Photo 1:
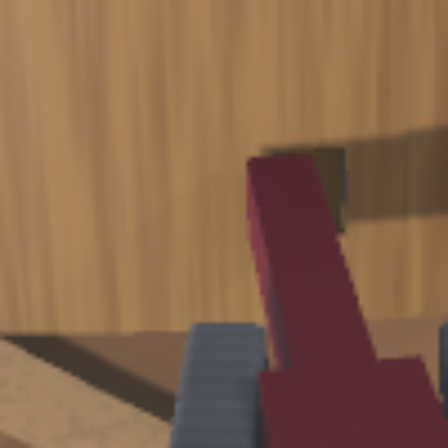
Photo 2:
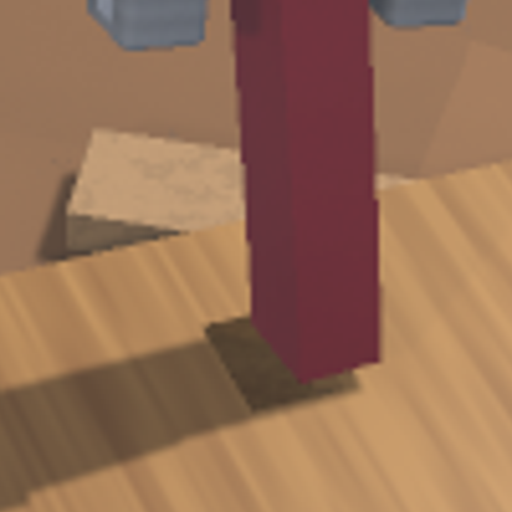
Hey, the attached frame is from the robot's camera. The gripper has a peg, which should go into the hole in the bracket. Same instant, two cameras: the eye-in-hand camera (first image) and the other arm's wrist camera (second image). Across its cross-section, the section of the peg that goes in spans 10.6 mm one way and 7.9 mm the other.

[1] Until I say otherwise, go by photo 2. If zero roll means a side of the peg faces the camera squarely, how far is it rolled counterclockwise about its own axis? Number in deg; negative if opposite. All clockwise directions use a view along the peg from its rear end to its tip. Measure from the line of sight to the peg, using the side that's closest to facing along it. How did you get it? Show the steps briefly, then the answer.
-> Across its tip, its midline runs from (276, 354) to (356, 332)
Square to the camera, that would run from (272, 344) to (360, 341)
So it's rolled about 24° counterclockwise
Final answer: 24

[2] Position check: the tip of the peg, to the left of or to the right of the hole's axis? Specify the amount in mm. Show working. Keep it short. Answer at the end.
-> Tip at (316, 343), hole at (272, 357)
Gap along the axis ≈ 1.3 mm
Pushed straight in, it lands at (315, 353)
Its miss has a component of 41.9 px right
Scale that way ≈ 11.21 px/mm
Offset = 41.9 / 11.21 = 3.7 mm
Final answer: 3.7 mm right

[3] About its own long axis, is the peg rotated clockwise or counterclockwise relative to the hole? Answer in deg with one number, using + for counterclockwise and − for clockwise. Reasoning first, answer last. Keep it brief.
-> Across its tip, its midline runs from (276, 354) to (356, 332)
Matched to the hole, that would run from (275, 353) to (356, 332)
So it's rolled about 1° counterclockwise
Final answer: 1

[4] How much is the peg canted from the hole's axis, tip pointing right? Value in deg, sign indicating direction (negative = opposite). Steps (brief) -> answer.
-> Tip at (316, 343)
30 mm back along its center line: (301, 41)
If it were straight, that would be at (342, 72)
The difference has a component of 43.7 px left
At about 12.15 px/mm, that's 43.7 / 12.15 = 3.6 mm
Its rear end leans asin(3.6 / 30) = 7° that way, so its tip points right
Final answer: 7

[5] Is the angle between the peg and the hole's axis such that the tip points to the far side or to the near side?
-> Near side

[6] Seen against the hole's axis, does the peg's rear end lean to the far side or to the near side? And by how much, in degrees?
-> 9° to the far side
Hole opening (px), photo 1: (309, 193)
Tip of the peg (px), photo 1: (279, 193)
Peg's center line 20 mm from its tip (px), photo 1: (304, 289)
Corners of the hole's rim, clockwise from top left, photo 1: (271, 150), (345, 147), (346, 235), (274, 239)
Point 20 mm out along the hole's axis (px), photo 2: (287, 183)
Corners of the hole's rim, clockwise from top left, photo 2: (200, 326), (292, 304), (345, 389), (252, 412)
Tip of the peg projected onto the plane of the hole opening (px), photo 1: (278, 189)

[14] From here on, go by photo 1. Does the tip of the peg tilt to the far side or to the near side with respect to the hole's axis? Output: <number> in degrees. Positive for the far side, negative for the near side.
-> -11

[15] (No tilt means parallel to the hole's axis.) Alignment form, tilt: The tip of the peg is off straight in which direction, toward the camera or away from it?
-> The tip is off straight by 11° toward the camera.
